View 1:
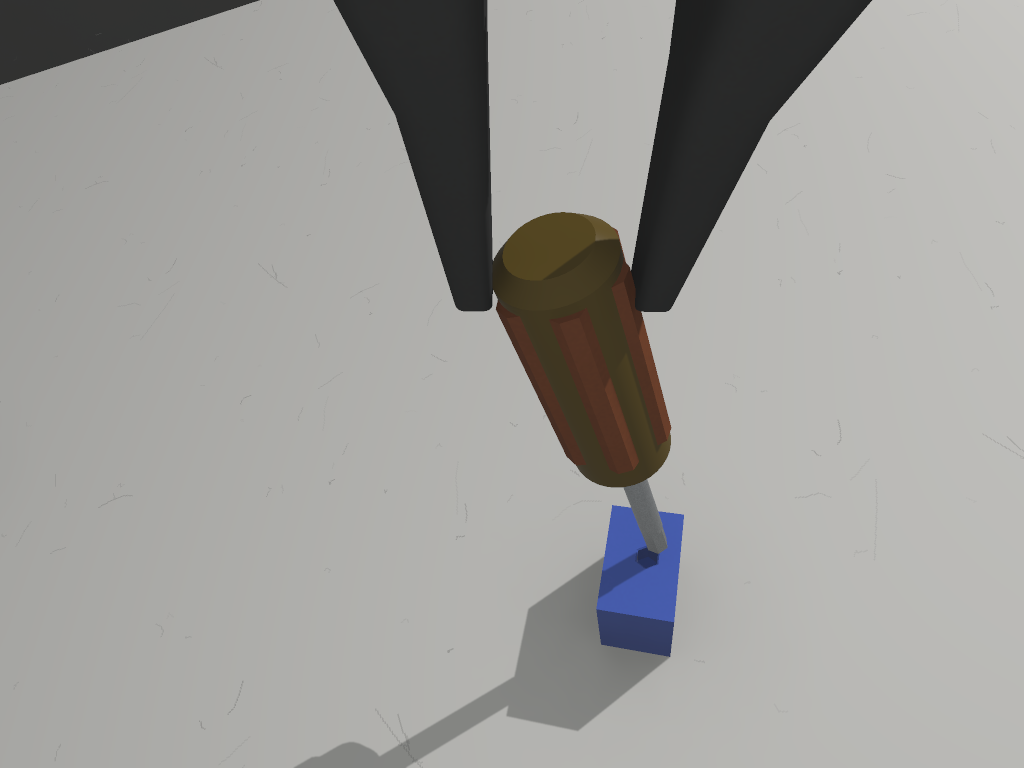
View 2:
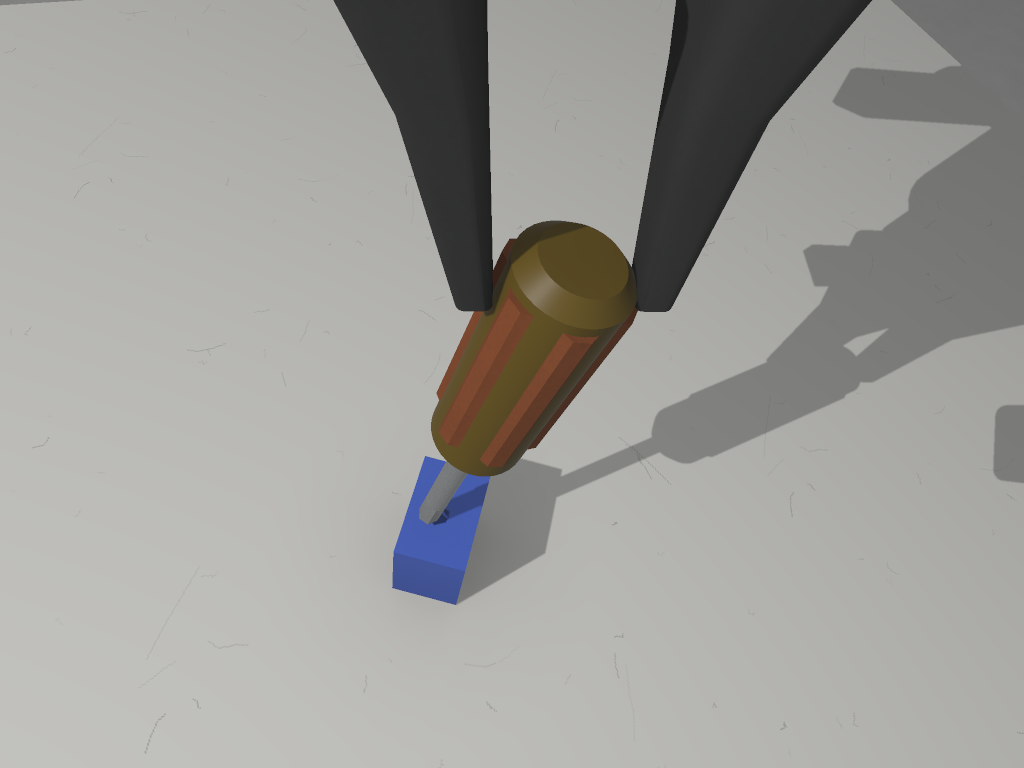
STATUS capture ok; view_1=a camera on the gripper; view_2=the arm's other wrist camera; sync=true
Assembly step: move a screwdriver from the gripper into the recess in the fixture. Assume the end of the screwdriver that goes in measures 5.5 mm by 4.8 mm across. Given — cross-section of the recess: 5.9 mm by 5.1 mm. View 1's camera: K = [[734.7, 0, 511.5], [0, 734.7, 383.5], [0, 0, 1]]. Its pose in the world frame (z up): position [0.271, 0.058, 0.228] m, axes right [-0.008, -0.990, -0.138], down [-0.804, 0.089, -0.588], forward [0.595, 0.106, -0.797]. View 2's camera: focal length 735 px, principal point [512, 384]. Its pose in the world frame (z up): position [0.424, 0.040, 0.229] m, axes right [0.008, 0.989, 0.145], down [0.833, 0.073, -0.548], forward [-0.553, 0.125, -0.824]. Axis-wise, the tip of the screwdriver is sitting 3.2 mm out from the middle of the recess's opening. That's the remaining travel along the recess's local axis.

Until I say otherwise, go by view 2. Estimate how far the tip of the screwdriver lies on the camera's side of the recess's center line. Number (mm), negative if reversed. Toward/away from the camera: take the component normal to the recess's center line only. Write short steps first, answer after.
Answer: View 2: tip at [428, 514], recess at [438, 513]
View 1: tip at [657, 544], recess at [647, 556]
Let g be the gap along the axis, d the offset away from view 2's camera, and s the offset to the right in view 2
s ≈ -2.6 mm
In view 2 it looks -0.6 mm out along the axis: 0.4 g + 0.92 d + 0.01 s = -0.6
In view 1 it looks 3.2 mm out along the axis: 0.39 g - 0.92 d - 0.05 s = 3.2
Solving: g = 3.2 mm, d = -2.0 mm
=> 2.0
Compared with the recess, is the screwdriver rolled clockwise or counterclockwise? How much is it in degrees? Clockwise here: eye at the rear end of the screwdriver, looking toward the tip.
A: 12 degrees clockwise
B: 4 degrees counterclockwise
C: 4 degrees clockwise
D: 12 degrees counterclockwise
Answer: D
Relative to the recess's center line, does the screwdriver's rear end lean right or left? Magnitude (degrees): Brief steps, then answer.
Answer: Tip at [428, 514]
50 mm back along its center line: [482, 426]
If it were straight, that would be at [440, 415]
The difference has a component of 42.4 px right
At about 4.96 px/mm, that's 42.4 / 4.96 = 8.5 mm
Its rear end leans asin(8.5 / 50) = 10° that way, so its tip points left
=> Right, 10 degrees
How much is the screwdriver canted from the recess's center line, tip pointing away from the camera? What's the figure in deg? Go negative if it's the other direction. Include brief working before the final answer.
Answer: Tip at [428, 514]
50 mm back along its center line: [482, 426]
If it were straight, that would be at [440, 415]
The difference has a component of 3.7 px closer to the camera
At about 4.26 px/mm, that's 3.7 / 4.26 = 0.9 mm
Its rear end leans asin(0.9 / 50) = 1° that way, so its tip points farther from the camera
=> 1
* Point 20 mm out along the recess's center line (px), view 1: [648, 522]
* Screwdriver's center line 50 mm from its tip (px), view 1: [618, 438]
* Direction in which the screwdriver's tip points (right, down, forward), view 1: [0.30, 0.59, 0.75]
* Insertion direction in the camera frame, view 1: [0.14, 0.59, 0.80]
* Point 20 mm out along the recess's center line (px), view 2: [443, 480]
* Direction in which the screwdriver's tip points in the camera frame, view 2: [-0.31, 0.50, 0.81]
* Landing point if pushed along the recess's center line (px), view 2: [427, 519]
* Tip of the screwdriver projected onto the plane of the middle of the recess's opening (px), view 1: [657, 549]
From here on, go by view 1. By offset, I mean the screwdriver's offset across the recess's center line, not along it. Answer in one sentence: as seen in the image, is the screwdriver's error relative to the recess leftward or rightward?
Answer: Its error is rightward.
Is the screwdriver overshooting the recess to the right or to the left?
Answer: right
